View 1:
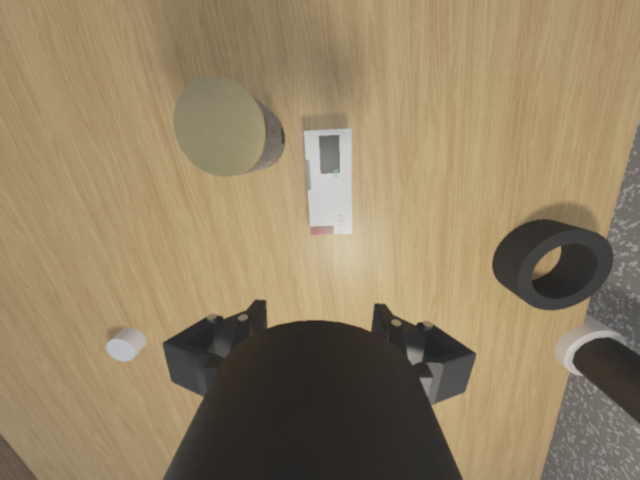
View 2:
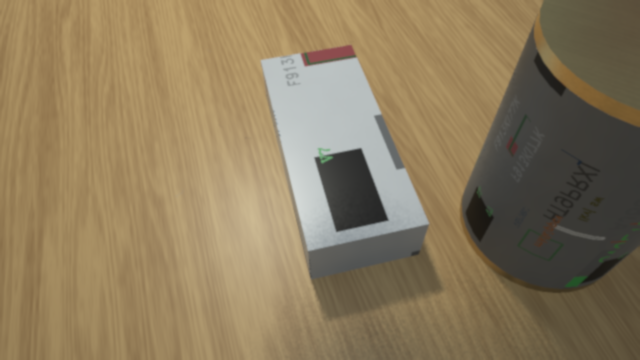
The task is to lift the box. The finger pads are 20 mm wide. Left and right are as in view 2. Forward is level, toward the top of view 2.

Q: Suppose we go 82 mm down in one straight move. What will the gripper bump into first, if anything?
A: Nothing
